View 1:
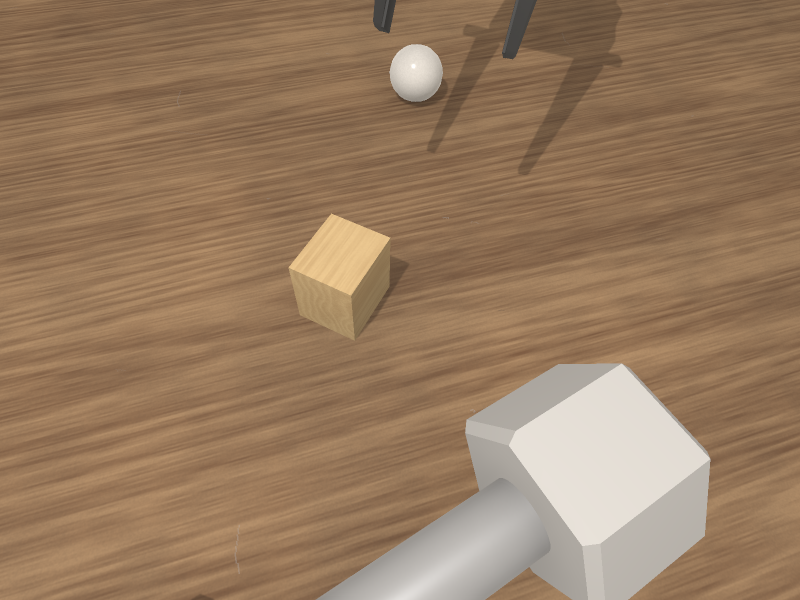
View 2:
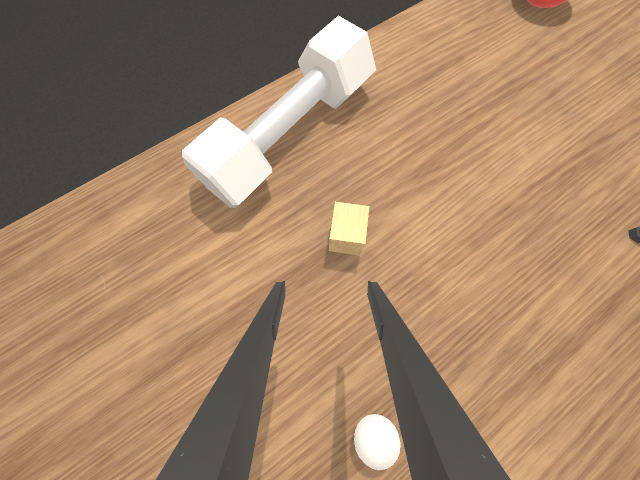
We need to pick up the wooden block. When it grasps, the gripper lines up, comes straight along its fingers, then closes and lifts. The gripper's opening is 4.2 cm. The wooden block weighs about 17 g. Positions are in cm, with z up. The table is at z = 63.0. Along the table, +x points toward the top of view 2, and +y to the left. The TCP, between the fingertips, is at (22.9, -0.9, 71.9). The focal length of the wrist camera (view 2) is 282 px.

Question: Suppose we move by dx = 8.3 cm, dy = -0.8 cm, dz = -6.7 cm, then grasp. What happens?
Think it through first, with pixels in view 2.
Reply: Open fingertips: (308, 199) and (359, 199)
Their height above the table: 2.2 cm
Way in: a finger hits the wooden block at (362, 208).
Answer: A finger hits the wooden block on the way in.
